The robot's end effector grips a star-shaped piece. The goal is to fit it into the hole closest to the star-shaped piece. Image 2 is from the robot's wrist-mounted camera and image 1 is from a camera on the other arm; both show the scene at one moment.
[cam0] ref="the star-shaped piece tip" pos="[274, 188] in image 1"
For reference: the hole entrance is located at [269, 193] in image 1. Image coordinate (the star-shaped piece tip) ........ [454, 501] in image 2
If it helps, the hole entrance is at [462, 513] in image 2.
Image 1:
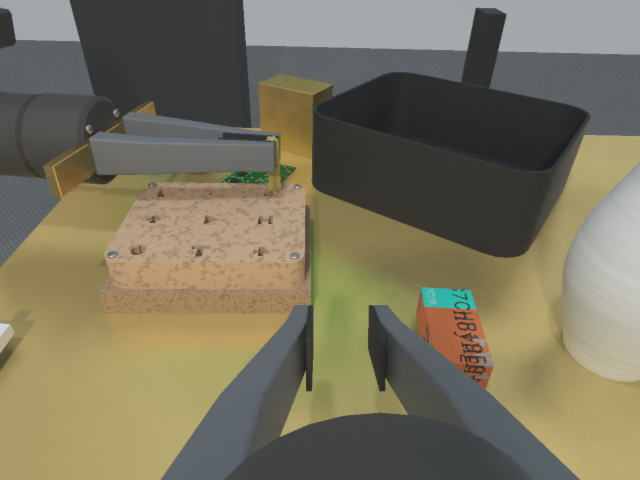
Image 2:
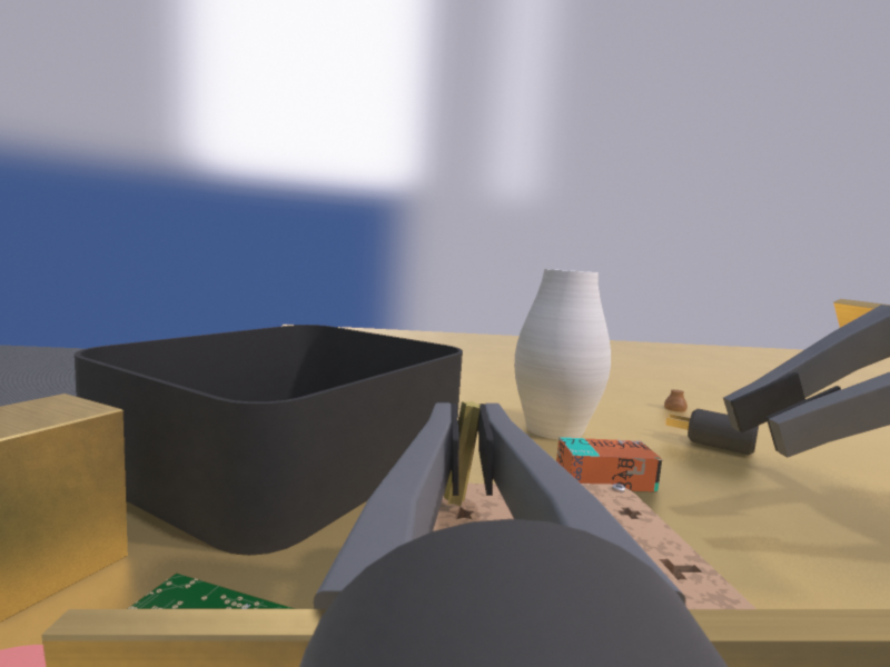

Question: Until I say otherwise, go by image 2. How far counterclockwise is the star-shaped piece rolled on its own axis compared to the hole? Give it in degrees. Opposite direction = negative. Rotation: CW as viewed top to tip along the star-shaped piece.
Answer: -7

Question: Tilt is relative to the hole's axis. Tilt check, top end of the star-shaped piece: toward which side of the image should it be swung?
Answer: Left

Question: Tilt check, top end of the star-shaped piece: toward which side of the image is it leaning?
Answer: Right

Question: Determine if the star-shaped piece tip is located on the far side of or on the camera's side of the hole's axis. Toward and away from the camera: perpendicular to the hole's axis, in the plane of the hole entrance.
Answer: Far side

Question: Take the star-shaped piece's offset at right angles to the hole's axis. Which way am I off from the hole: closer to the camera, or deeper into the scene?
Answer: Deeper into the scene.

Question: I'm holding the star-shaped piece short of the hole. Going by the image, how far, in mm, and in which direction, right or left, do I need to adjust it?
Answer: 3.4 mm, right

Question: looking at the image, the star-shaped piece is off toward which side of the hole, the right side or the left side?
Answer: the left side

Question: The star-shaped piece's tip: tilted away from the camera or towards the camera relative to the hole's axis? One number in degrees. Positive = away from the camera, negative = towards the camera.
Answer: 0

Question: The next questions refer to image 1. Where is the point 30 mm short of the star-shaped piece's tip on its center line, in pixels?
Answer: [272, 149]

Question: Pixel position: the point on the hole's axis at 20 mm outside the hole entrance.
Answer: [267, 167]

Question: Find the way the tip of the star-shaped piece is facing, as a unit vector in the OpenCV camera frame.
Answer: [-0.01, 0.75, 0.66]

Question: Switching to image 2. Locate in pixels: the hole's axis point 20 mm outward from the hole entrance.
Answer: [466, 461]

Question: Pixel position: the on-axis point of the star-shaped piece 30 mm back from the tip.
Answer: [468, 424]

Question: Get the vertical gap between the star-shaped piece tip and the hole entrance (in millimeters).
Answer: 2.9 mm

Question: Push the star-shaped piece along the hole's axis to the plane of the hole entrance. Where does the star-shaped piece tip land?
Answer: [453, 508]

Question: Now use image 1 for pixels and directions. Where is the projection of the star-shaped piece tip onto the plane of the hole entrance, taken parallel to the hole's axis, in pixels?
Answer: [275, 191]

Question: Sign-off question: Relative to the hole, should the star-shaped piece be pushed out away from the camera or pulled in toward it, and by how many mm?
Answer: In toward the camera, 2.4 mm

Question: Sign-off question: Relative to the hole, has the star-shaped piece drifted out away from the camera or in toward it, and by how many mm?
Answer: Out away from the camera, 2.4 mm
